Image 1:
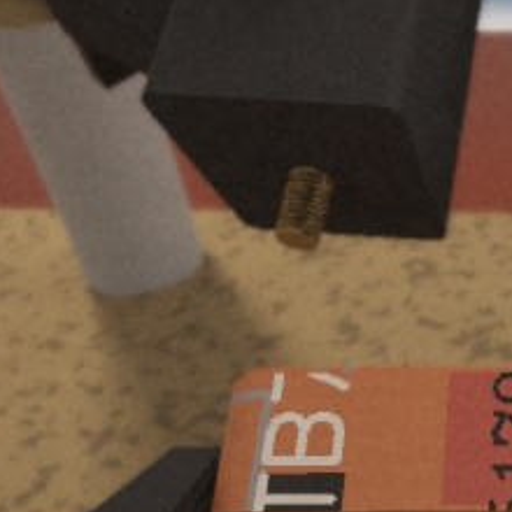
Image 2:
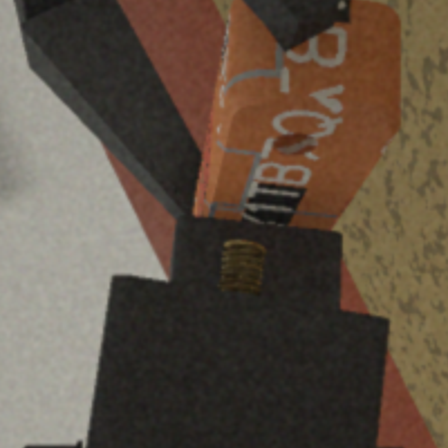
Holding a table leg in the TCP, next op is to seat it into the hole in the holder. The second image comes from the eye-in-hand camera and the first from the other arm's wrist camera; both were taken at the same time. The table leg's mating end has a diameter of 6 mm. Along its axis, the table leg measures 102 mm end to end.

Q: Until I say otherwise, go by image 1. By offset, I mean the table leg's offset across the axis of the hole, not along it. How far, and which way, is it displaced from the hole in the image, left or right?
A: 8.4 mm left

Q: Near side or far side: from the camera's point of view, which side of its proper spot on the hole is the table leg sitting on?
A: Near side

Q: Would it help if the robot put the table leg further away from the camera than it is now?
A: Yes

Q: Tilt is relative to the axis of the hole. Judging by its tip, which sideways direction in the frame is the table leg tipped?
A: Left

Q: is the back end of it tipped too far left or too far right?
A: right

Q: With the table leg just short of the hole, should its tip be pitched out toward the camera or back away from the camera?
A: Out toward the camera

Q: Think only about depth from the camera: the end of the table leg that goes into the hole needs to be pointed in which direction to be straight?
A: Toward the camera
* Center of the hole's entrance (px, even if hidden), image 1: [340, 397]
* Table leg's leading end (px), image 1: [296, 241]
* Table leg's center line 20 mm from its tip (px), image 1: [325, 120]
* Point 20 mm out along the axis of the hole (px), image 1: [356, 268]
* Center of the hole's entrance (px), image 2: [295, 145]
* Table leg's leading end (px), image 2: [245, 246]
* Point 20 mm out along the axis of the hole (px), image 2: [290, 269]
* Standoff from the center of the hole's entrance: 19.7 mm
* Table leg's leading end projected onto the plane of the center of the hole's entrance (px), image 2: [252, 117]
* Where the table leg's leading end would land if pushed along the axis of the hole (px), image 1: [274, 375]
